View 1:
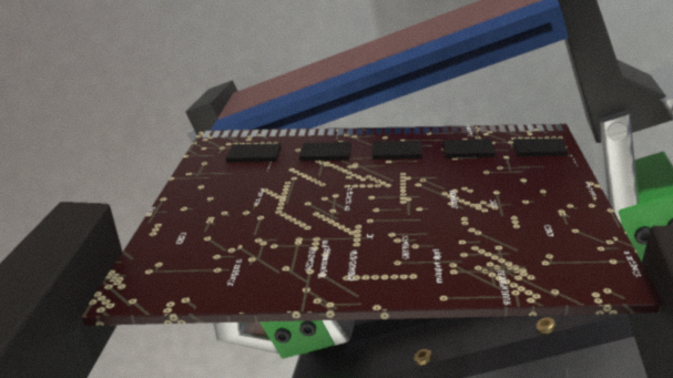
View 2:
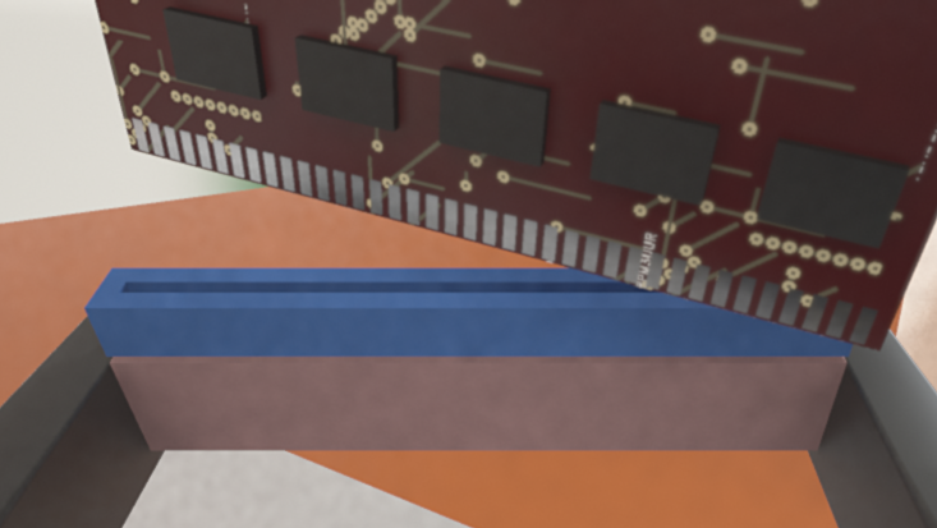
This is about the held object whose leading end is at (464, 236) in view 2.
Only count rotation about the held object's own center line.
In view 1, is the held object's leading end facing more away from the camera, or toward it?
away

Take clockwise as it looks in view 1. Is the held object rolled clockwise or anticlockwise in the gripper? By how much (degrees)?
anticlockwise, 2 degrees

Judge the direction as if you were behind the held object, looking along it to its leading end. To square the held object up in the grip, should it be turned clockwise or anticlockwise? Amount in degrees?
clockwise, 2 degrees
